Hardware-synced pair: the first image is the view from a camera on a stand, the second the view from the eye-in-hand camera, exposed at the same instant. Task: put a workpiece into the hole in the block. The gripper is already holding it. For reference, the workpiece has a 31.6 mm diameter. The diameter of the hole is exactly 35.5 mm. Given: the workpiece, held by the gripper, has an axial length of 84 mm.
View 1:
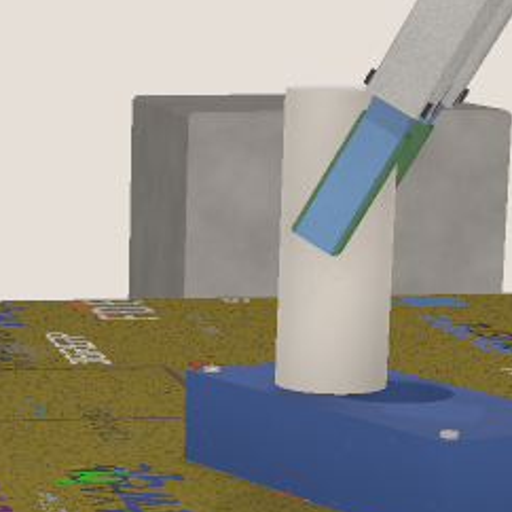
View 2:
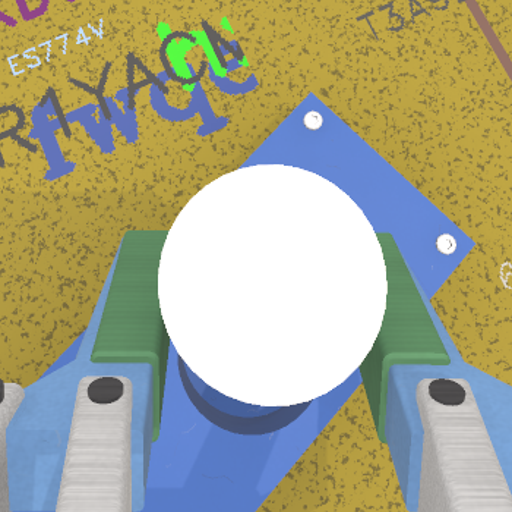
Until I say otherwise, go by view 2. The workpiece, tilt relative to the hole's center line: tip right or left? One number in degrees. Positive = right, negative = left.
0
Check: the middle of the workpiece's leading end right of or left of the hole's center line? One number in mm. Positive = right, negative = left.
-0.4
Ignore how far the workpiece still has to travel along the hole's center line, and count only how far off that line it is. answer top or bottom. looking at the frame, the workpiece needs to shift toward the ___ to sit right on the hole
bottom
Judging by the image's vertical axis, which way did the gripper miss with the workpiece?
Up
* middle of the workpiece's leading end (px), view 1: (330, 383)
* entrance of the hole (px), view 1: (391, 391)
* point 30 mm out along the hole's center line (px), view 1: (395, 287)
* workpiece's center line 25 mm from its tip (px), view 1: (333, 297)
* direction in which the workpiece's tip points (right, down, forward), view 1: [0.00, 0.97, 0.23]
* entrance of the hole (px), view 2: (251, 352)
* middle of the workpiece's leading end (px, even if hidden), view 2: (249, 276)
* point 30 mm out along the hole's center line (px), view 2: (257, 367)
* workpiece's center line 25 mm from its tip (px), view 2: (254, 276)
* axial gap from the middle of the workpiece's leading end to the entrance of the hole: 1.3 mm
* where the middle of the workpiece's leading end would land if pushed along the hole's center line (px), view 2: (249, 276)
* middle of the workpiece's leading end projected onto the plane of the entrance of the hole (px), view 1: (330, 388)
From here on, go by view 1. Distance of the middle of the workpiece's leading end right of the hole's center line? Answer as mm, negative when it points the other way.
-17.2
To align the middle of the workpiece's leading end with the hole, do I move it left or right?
right
